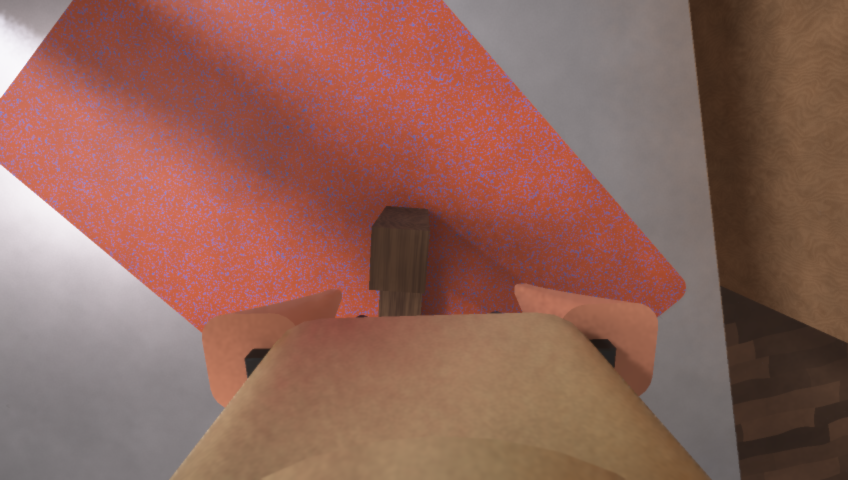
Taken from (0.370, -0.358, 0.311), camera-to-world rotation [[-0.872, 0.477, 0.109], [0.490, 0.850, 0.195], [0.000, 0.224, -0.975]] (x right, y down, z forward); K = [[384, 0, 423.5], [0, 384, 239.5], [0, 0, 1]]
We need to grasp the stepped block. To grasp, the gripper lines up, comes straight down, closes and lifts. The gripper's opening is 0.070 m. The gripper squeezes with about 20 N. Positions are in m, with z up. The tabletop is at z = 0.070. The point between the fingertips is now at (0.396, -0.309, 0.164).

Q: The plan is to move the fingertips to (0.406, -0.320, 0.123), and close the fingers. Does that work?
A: Yes.
